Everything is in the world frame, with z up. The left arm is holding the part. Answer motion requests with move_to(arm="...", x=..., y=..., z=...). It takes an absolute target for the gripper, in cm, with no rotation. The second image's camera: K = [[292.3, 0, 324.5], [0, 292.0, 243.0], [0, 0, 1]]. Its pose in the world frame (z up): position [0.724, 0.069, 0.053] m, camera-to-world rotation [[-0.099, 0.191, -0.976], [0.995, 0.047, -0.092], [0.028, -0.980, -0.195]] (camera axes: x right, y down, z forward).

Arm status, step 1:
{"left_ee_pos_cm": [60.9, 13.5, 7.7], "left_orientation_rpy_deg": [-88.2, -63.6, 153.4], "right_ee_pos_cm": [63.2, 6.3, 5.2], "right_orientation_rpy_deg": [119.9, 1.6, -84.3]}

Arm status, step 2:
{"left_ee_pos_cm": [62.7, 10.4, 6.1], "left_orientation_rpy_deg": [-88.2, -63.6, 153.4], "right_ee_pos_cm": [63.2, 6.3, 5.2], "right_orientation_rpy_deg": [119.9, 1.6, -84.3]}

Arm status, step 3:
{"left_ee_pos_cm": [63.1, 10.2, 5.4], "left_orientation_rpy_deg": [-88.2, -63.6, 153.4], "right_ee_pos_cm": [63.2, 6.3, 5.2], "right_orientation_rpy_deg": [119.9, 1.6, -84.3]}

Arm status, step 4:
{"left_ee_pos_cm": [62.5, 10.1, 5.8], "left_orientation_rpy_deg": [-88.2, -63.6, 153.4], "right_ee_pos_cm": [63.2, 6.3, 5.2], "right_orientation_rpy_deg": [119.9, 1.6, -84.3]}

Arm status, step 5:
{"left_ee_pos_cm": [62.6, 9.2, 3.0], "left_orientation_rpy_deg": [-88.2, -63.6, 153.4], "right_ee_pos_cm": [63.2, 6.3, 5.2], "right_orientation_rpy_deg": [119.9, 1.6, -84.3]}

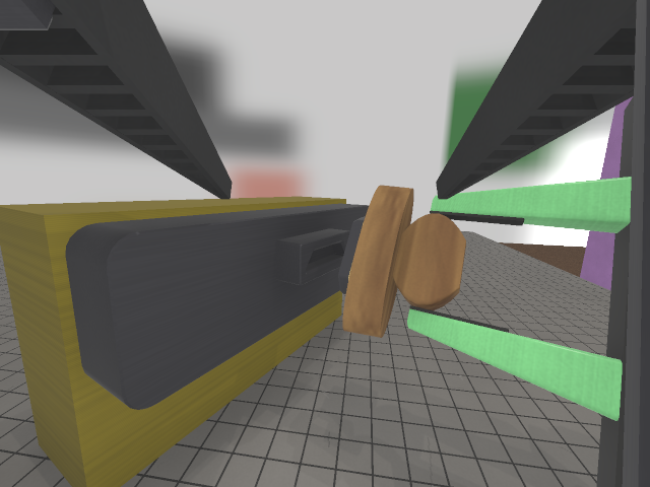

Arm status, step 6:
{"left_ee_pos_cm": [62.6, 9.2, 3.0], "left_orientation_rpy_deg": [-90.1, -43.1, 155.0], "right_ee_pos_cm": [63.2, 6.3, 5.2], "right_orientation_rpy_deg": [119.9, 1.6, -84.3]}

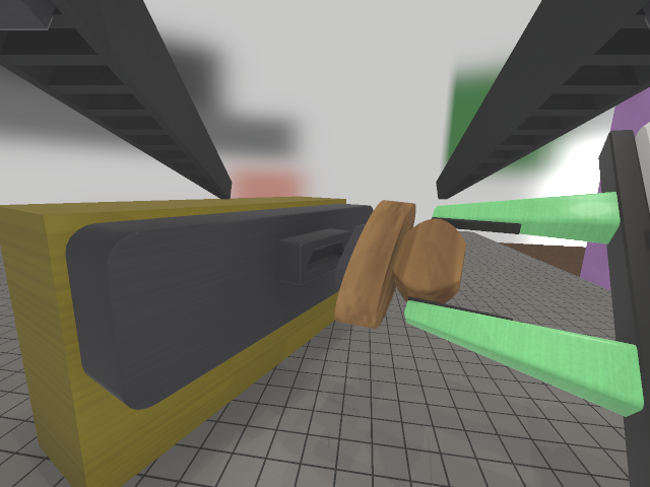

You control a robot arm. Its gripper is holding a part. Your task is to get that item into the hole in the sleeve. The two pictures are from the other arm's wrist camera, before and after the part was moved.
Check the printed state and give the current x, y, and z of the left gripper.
[62.6, 9.2, 3.0]
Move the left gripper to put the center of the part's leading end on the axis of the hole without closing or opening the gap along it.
move_to(arm="left", x=62.2, y=9.4, z=2.6)
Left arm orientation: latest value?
[-90.1, -43.1, 155.0]
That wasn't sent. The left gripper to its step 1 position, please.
move_to(arm="left", x=60.9, y=13.5, z=7.7)
